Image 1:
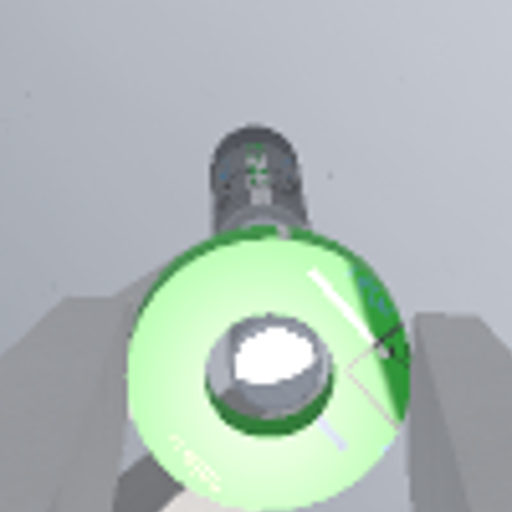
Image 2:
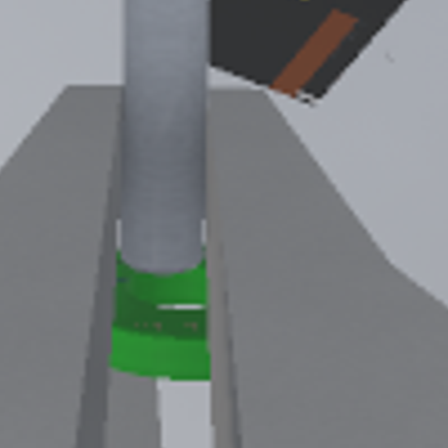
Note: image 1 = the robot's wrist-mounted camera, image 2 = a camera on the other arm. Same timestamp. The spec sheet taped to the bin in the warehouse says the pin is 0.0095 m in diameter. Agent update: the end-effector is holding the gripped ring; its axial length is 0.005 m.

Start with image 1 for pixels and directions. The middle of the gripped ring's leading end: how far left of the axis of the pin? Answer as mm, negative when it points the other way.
0.7
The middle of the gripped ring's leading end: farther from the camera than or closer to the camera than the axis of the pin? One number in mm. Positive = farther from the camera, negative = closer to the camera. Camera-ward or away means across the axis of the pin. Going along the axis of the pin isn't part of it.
-2.4
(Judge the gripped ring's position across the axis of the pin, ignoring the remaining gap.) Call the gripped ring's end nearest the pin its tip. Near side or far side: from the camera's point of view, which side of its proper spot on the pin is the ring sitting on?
Near side
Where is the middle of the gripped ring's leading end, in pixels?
(267, 358)
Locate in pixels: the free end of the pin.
(275, 369)
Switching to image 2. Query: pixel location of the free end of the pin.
(161, 260)
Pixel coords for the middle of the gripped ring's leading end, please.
(182, 286)
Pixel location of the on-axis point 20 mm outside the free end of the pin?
(158, 431)
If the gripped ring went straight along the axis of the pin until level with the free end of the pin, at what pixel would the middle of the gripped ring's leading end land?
(183, 258)
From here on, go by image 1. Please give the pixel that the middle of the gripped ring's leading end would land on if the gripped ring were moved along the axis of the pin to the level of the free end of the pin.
(266, 347)
